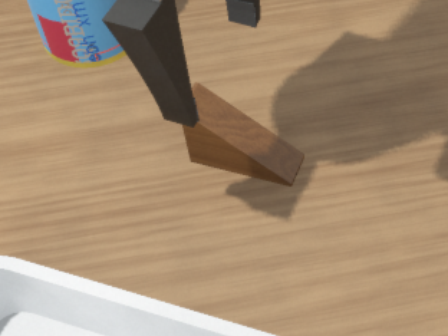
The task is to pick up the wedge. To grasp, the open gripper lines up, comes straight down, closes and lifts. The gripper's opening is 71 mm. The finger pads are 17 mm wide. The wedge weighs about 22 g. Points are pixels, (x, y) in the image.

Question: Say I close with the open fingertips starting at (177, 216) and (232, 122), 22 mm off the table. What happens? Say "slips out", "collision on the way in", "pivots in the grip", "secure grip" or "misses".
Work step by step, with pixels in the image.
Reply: Way in: a finger hits the wedge at (217, 101).
Answer: collision on the way in
